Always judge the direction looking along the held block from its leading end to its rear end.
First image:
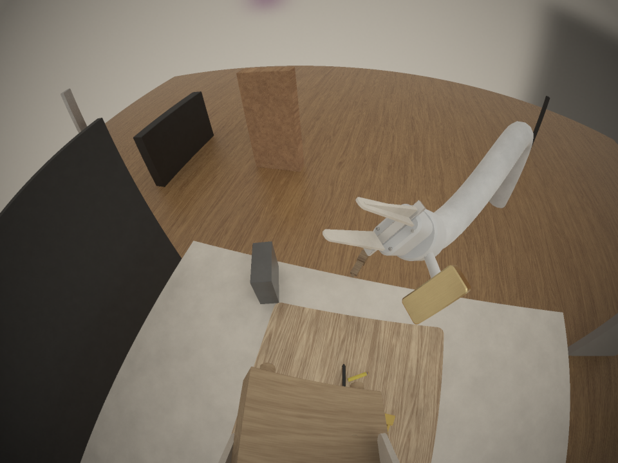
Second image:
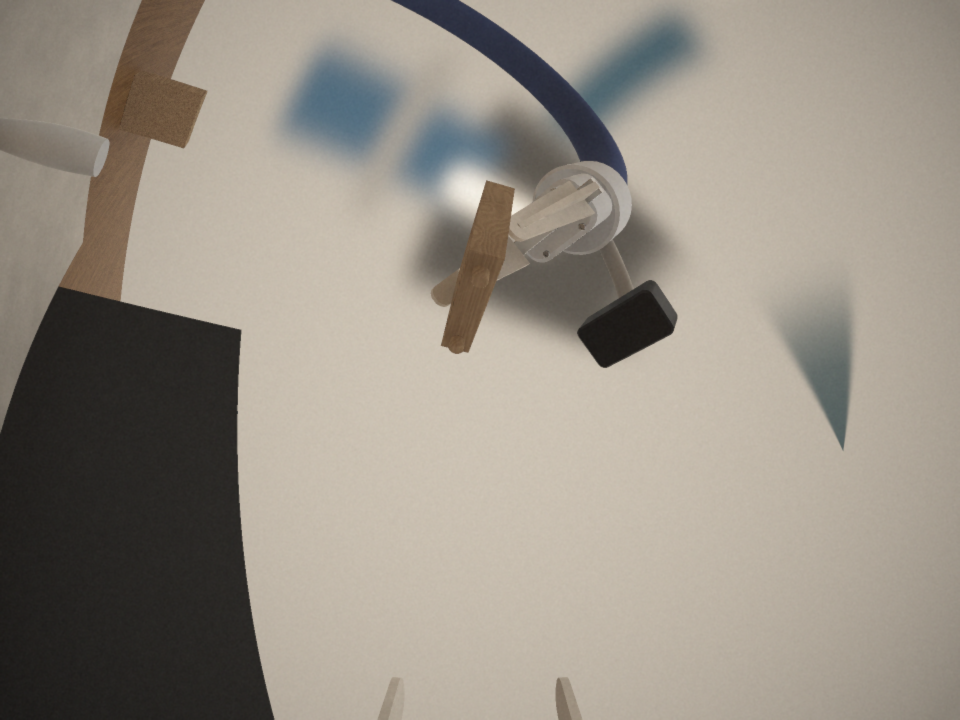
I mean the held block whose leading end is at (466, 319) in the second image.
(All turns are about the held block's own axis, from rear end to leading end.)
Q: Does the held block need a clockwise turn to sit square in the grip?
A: yes
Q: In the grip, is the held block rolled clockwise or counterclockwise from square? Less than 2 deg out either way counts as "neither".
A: counterclockwise
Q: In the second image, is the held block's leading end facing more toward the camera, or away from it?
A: toward
